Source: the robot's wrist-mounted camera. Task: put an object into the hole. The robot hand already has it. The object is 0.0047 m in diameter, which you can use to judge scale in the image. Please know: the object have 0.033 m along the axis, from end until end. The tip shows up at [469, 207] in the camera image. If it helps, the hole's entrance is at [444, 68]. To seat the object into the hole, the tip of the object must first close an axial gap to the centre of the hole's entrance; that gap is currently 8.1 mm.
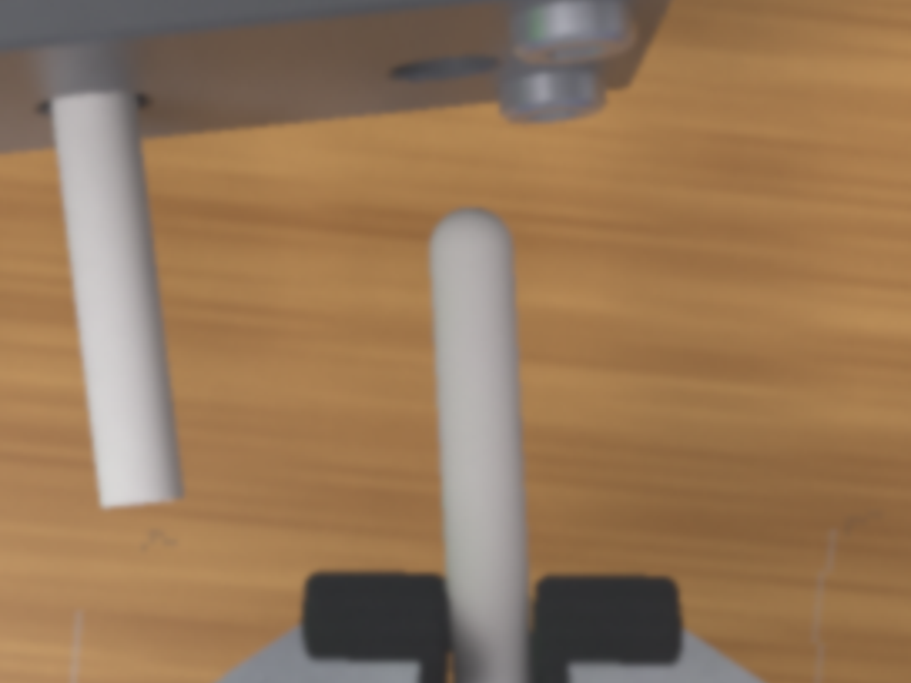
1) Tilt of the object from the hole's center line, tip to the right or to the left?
right

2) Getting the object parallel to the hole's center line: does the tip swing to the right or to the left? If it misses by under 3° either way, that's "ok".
left

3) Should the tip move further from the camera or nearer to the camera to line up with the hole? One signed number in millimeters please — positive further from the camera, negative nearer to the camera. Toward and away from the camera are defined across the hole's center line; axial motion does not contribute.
1.4

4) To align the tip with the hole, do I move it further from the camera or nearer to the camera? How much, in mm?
1.4 mm further

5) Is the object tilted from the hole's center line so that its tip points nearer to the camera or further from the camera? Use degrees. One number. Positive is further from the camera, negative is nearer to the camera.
-1.6
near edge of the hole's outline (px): [443, 58]
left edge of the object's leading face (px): [450, 208]
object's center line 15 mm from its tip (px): [482, 475]
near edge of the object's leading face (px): [469, 206]
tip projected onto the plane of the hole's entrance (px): [453, 63]
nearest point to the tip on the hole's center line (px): [461, 211]
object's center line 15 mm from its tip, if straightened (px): [499, 473]
